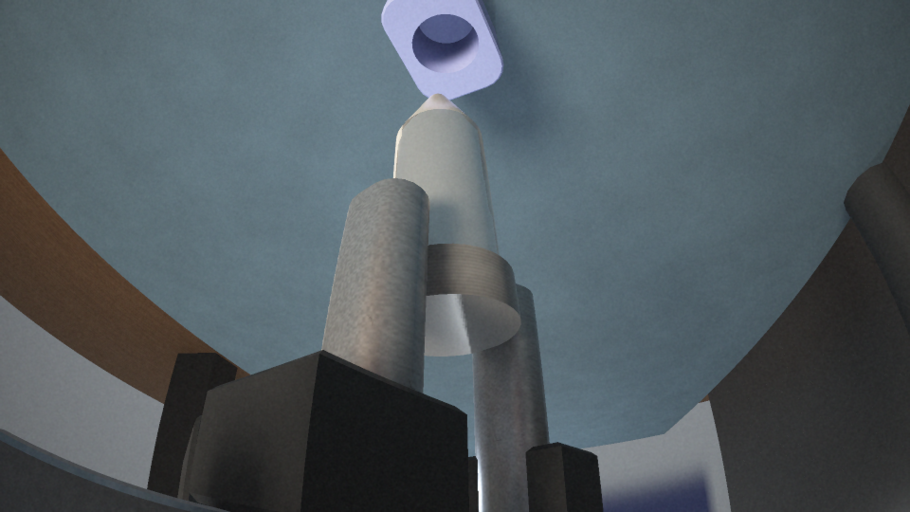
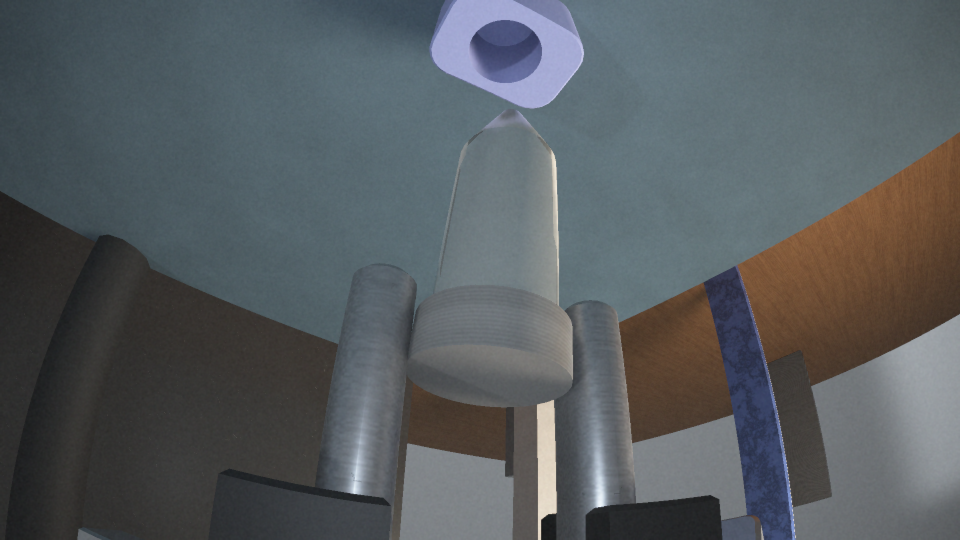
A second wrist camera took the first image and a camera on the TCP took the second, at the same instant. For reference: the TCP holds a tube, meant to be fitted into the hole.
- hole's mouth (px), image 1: (445, 44)
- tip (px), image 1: (437, 101)
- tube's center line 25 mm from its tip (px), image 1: (439, 155)
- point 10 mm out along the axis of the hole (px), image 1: (445, 54)
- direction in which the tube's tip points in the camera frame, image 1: [-0.05, -0.82, 0.57]
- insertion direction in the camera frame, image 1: [-0.01, -0.79, 0.61]
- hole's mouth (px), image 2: (505, 52)
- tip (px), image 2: (511, 117)
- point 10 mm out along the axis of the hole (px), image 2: (505, 65)
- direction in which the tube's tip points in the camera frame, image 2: [0.10, -0.81, 0.58]
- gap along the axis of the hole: 43 mm
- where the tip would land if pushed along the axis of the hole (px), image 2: (508, 48)
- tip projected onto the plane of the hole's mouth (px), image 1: (440, 46)
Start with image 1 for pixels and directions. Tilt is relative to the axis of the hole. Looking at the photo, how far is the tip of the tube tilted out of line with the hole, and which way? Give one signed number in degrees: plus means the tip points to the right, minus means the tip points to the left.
-3°
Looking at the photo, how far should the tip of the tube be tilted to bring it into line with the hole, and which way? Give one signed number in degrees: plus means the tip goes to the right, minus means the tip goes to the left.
3°
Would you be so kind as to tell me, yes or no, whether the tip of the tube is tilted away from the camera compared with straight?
No
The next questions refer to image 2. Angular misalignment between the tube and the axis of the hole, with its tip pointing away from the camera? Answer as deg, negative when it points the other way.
1
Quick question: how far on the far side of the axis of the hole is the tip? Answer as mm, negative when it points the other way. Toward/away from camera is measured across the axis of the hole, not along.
-2
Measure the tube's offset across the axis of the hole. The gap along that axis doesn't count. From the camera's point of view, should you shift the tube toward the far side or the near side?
The far side
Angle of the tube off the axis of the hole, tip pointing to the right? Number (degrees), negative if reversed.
4
